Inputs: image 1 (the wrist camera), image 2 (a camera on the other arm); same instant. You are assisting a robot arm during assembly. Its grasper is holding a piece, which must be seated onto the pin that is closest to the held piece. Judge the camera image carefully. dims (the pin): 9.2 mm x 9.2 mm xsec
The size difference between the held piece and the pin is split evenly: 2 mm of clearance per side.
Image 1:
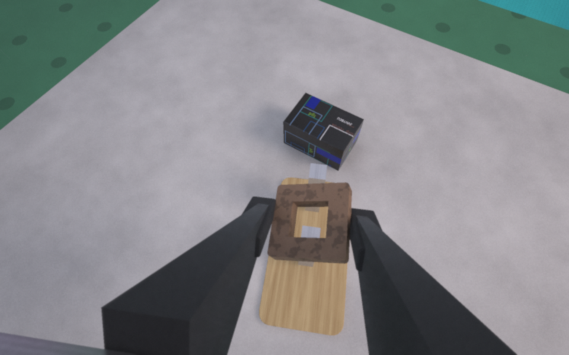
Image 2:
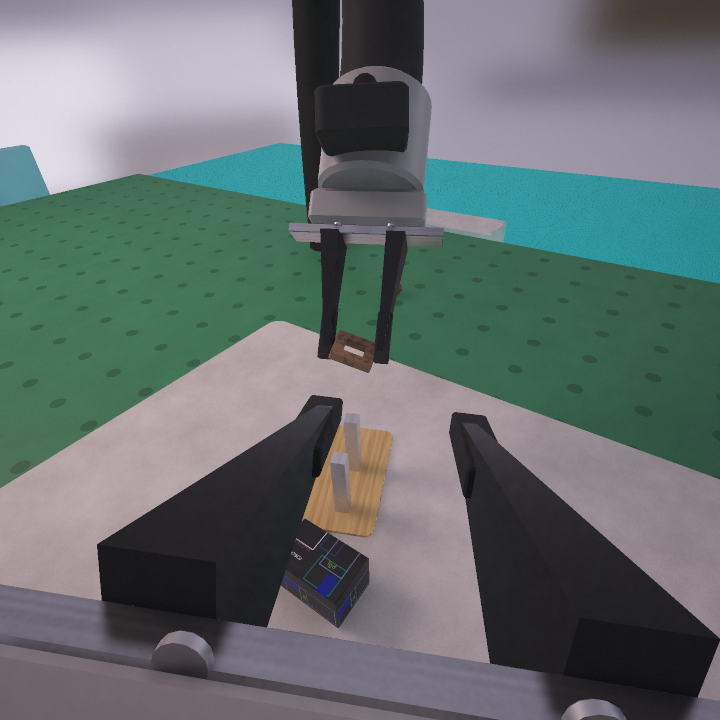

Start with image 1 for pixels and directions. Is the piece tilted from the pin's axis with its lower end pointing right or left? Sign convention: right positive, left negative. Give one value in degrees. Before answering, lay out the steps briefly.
Lower end at (312, 224)
10 mm back along its center line: (304, 214)
If it were straight, that would be at (314, 214)
The difference has a component of 10.0 px left
At about 3.03 px/mm, that's 10.0 / 3.03 = 3.3 mm
Its tail end leans asin(3.3 / 10) = 19° that way, so its lower end points right
Answer: 19
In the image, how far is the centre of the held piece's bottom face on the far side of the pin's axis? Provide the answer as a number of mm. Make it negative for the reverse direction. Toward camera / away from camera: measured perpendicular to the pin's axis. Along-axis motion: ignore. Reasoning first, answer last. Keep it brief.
Image 1: lower end at (312, 224), pin at (310, 235)
Image 2: lower end at (352, 354), pin at (351, 418)
Let g be the gap along the axis, d the offset away from image 1's camera, and s the offset to the right in image 1
s ≈ 0.1 mm
In image 1 it looks 4.1 mm out along the axis: 0.3 g + 0.95 d = 4.1
In image 2 it looks 40.4 mm out along the axis: 0.74 g - 0.64 d + 0.21 s = 40.4
Solving: g = 45.8 mm, d = -10.1 mm
Answer: -10.1
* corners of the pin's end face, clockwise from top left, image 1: (302, 225), (320, 227), (318, 245), (300, 243)
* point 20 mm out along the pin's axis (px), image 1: (313, 222)
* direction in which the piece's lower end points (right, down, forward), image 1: [0.35, 0.45, 0.82]
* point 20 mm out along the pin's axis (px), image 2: (350, 395)
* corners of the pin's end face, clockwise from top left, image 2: (346, 412), (359, 414), (356, 423), (343, 421)
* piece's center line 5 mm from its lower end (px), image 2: (355, 348)
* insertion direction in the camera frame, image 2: [0.03, 0.80, 0.60]
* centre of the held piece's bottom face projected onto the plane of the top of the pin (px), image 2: (355, 408)
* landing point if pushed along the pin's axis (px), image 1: (307, 255)
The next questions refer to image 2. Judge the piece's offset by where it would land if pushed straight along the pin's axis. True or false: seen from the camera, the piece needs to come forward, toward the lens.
True
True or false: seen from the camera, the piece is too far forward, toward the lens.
False
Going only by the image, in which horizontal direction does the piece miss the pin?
Rightward
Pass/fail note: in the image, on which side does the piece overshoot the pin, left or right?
Right
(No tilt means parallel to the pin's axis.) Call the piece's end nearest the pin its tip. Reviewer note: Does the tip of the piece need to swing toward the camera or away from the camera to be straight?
The tip needs to swing 3° toward the camera.
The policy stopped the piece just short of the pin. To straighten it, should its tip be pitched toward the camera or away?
Its tip should be pitched toward the camera.
